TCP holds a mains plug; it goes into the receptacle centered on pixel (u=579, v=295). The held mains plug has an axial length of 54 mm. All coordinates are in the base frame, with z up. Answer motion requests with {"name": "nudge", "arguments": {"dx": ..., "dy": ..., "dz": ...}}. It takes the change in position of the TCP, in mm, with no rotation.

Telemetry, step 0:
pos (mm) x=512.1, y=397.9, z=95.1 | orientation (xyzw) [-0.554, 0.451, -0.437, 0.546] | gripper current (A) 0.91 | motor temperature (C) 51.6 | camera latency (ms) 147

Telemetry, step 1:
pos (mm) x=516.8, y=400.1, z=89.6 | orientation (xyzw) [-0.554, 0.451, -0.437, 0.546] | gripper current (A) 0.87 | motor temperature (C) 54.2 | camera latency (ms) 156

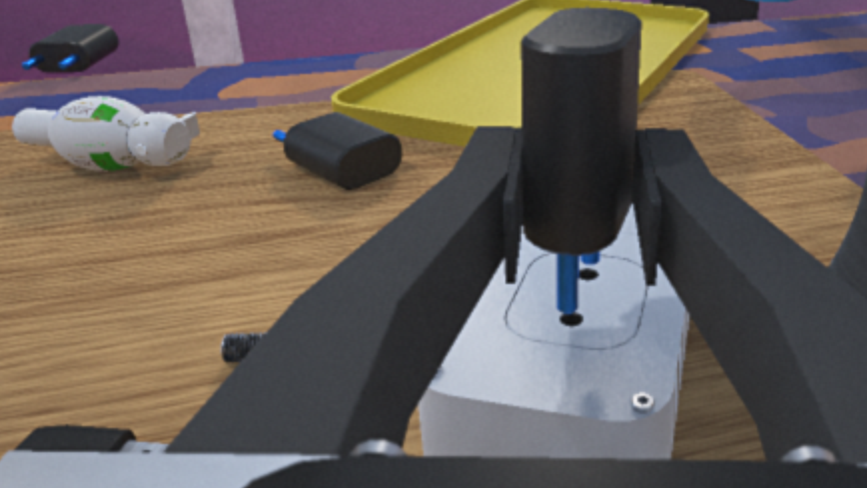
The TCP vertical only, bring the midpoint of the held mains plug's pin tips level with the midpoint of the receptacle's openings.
{"name": "nudge", "arguments": {"dx": 0.0, "dy": 0.0, "dz": -16.0}}

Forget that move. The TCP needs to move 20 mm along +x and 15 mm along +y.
{"name": "nudge", "arguments": {"dx": 20.0, "dy": 15.0, "dz": 0.0}}

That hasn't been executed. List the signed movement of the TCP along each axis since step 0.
x=4.7, y=2.2, z=-5.5

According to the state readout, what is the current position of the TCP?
x=516.8, y=400.1, z=89.6
